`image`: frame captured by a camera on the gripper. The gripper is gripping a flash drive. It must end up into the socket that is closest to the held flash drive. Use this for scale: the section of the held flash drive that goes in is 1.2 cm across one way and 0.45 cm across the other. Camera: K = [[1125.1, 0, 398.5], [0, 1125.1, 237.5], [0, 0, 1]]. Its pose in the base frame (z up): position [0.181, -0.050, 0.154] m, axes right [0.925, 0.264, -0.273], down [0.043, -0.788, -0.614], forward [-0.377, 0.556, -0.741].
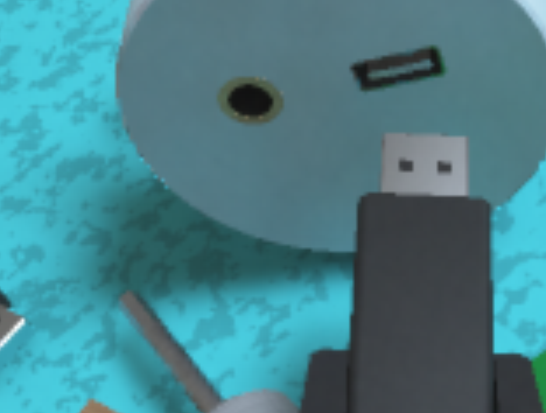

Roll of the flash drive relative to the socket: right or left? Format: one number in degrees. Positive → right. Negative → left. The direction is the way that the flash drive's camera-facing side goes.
18
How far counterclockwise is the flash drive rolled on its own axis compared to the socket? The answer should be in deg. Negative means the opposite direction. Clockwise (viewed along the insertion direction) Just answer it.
-18
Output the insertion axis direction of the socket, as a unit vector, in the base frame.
[-0.27, 0.96, 0.00]
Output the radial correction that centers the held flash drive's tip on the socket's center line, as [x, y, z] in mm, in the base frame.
[-3.2, -0.9, 2.0]
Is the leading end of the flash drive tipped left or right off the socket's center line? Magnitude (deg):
Right, 2°
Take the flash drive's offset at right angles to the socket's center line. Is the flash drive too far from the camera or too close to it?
Too far from the camera, by 1.1 mm.
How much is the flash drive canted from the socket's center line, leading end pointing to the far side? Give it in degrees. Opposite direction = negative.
-6
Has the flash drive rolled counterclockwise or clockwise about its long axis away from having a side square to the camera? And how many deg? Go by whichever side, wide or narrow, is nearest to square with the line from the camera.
Clockwise, 2°
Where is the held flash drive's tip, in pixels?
x=425, y=143
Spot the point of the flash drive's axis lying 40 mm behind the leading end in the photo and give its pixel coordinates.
x=418, y=405
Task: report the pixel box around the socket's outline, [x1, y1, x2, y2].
[352, 47, 444, 90]
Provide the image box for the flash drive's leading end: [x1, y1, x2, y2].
[381, 131, 469, 155]
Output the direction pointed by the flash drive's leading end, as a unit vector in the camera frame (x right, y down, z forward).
[0.03, -0.84, 0.55]
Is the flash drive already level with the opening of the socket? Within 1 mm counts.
No
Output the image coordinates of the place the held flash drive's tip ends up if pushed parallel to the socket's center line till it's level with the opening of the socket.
x=423, y=74
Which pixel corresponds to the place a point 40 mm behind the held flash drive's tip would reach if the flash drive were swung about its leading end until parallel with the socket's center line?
x=429, y=387
